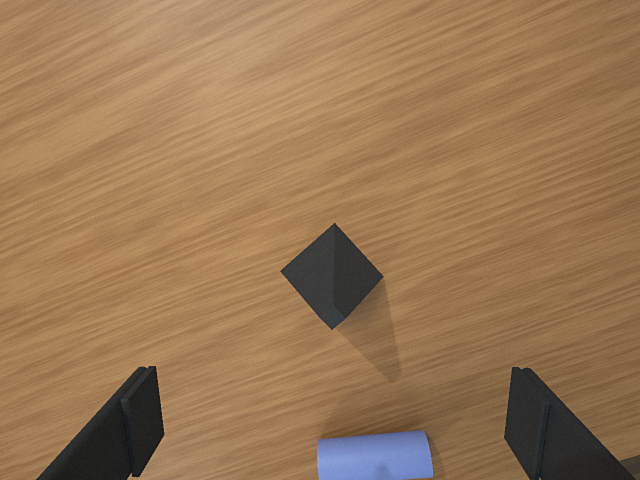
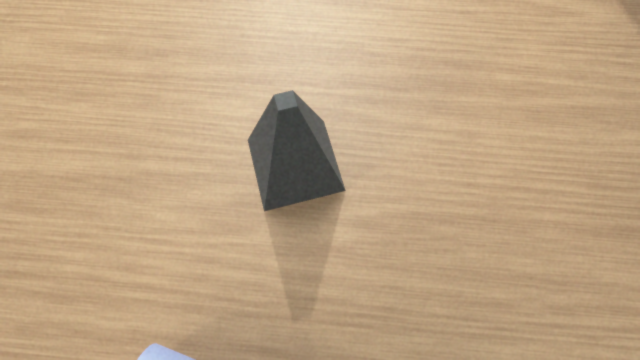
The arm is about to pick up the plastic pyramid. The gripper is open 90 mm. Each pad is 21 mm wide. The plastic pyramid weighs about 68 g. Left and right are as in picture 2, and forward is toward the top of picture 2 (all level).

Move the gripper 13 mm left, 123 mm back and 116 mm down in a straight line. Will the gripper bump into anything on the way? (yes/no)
no
